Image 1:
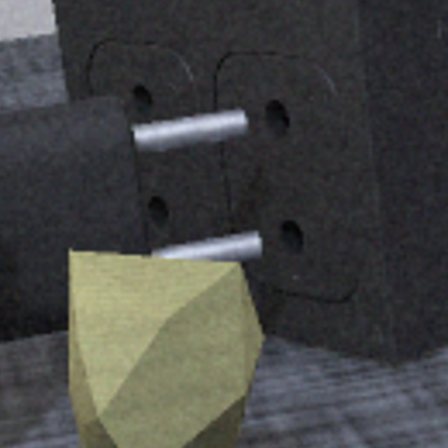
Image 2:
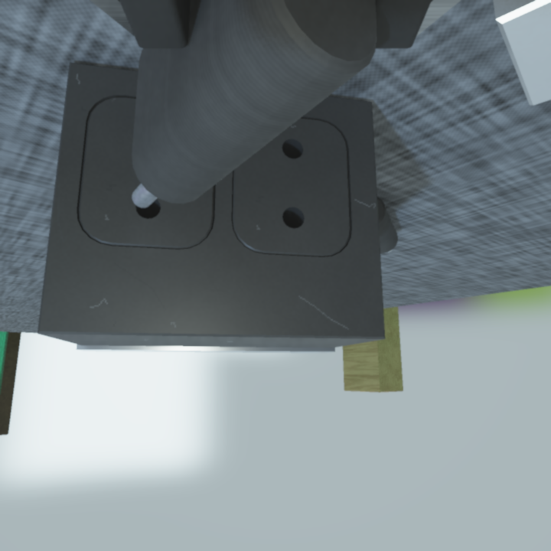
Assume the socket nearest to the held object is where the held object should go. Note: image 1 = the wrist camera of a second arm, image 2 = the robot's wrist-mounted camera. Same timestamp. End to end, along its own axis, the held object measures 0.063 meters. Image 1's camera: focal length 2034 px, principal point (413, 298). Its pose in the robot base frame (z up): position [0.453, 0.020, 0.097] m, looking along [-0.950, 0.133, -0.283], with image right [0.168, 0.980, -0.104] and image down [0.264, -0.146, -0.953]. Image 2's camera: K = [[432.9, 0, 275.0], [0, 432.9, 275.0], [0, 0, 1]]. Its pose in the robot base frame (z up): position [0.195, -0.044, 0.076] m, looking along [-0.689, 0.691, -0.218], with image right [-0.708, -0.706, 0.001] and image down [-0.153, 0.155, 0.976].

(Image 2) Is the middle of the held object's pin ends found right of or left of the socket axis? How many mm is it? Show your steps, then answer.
Tip at (144, 159), socket at (150, 170)
Gap along the axis ≈ 6.9 mm
Pushed straight in, it lands at (146, 172)
Its miss has a component of 4.5 px left
Scale that way ≈ 4.3 px/mm
Offset = 4.5 / 4.3 = 1.0 mm
=> left, 1.0 mm

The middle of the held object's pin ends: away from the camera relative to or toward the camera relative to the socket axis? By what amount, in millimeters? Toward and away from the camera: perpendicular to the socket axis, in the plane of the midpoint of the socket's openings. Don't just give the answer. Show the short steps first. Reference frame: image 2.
Image 2: tip at (144, 159), socket at (150, 170)
Image 1: tip at (253, 184), socket at (284, 177)
Let g be the gap along the axis, d the offset away from image 2's camera, and s the offset to the right in image 2
s ≈ -1.0 mm
In image 2 it looks 2.5 mm out along the axis: 0.44 g + 0.9 d + 0.01 s = 2.5
In image 1 it looks 4.8 mm out along the axis: 0.8 g + 0.04 d + 0.6 s = 4.8
Solving: g = 6.8 mm, d = -0.5 mm
=> toward, 0.5 mm

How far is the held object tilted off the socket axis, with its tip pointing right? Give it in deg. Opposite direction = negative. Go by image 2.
-21

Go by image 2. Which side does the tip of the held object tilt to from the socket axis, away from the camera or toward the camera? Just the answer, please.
away

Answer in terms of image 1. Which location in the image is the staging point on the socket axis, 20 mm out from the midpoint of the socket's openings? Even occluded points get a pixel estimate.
(180, 209)

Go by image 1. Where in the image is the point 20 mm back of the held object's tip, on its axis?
(124, 206)

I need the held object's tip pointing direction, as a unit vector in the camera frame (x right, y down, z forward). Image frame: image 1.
[0.93, -0.19, 0.32]

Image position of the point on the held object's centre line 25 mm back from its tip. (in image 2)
(187, 103)

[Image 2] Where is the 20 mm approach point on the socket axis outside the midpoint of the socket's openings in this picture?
(143, 124)

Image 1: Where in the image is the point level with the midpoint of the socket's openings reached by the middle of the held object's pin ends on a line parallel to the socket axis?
(287, 173)
